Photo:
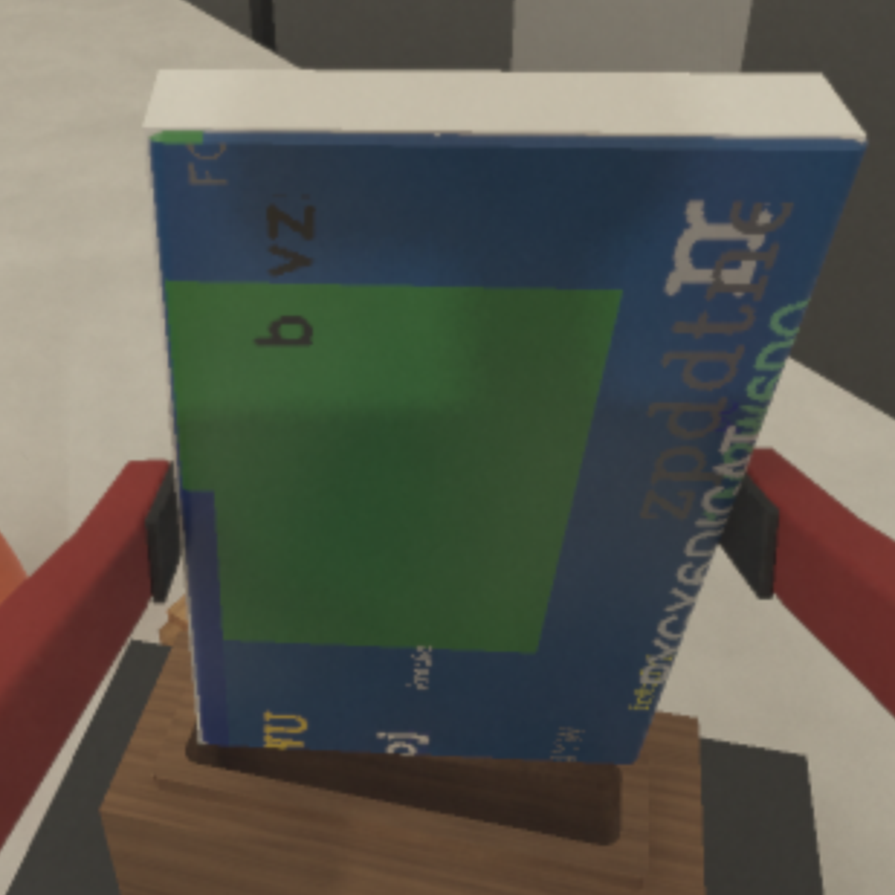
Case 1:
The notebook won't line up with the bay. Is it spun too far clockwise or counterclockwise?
It's spun 12° too far counterclockwise.

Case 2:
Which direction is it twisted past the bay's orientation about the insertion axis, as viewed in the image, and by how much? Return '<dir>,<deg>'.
counterclockwise,12

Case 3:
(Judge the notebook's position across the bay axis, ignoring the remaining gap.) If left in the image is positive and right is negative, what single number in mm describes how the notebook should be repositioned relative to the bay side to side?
+3.3 mm

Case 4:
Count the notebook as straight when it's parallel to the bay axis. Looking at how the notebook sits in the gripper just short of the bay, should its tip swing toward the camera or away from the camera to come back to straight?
Its tip should swing 6° toward the camera.

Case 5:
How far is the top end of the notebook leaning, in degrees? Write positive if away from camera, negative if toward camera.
-6°

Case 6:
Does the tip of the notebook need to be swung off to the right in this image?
Yes.

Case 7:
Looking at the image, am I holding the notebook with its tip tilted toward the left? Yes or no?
Yes

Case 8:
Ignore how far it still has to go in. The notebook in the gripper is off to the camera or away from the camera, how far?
Away from the camera, 3.6 mm.
